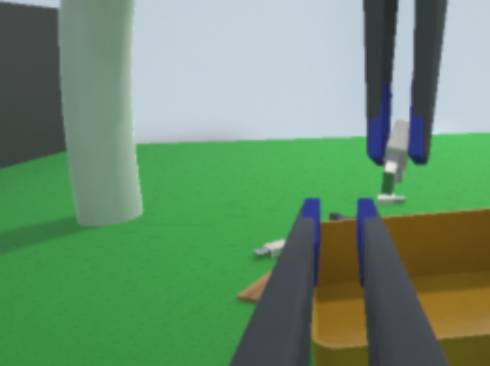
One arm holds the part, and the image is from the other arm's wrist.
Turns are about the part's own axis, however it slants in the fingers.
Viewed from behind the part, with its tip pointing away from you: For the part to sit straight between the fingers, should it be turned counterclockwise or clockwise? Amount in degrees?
16° clockwise

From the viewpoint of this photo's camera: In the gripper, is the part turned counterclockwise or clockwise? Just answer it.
Clockwise

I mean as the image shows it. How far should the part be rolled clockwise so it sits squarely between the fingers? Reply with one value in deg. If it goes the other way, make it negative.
-16

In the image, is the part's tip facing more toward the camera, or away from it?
Toward
